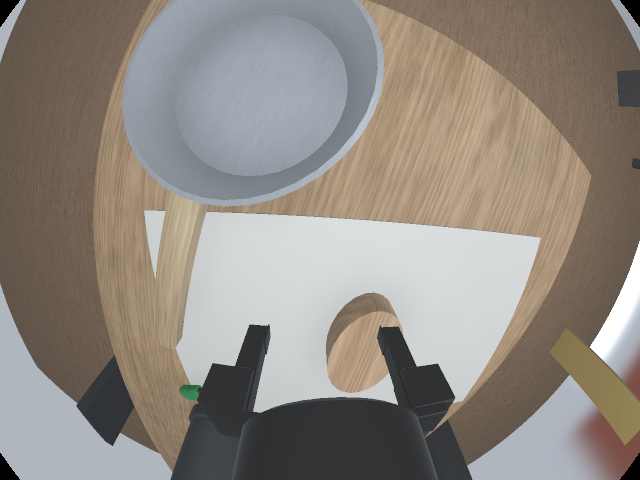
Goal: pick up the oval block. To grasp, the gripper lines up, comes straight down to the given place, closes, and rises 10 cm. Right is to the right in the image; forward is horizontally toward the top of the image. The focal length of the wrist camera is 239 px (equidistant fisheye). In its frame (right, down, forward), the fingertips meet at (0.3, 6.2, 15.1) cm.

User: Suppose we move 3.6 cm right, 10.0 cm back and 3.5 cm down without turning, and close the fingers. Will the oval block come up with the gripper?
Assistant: No.

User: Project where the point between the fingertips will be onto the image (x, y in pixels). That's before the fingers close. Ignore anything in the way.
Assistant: (357, 380)

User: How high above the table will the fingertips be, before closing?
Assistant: 1.4 cm
